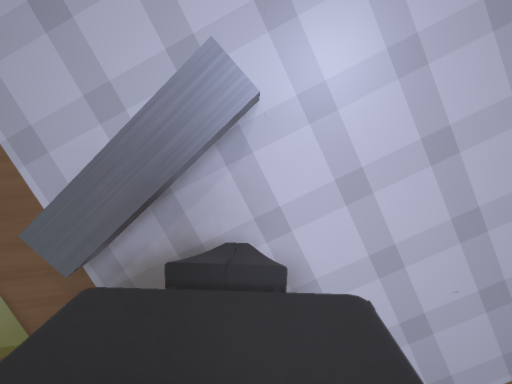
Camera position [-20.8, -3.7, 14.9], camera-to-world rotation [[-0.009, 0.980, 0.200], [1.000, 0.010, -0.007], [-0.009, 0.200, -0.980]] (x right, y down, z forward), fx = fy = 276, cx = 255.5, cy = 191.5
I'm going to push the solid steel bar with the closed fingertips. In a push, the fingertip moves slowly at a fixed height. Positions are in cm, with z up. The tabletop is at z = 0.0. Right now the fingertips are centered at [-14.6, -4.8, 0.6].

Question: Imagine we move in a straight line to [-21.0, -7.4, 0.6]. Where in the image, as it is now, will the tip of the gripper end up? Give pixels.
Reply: [184, 129]

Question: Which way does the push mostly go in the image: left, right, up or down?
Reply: up

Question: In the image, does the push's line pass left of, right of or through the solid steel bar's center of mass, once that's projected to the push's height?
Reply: Right of it

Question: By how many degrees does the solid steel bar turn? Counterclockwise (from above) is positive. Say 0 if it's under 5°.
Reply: 25

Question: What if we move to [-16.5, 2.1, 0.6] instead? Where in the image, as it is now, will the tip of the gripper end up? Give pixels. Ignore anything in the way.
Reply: [365, 216]
